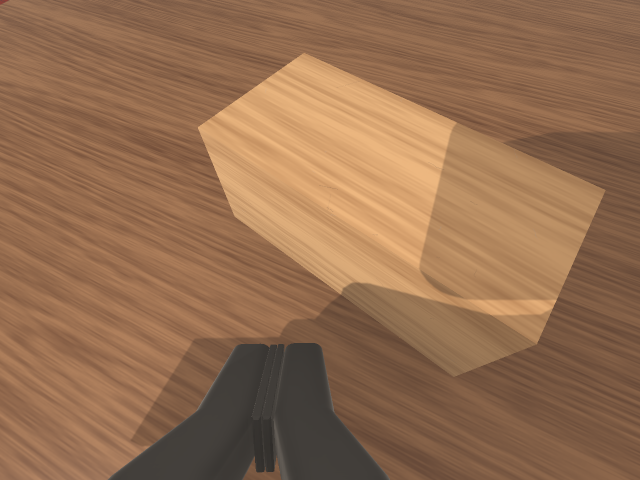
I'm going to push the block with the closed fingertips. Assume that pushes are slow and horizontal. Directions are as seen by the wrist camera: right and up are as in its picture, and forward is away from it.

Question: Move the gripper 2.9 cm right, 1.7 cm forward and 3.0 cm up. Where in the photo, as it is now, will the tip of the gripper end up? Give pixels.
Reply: (387, 238)

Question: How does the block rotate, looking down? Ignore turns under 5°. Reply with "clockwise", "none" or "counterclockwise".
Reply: counterclockwise
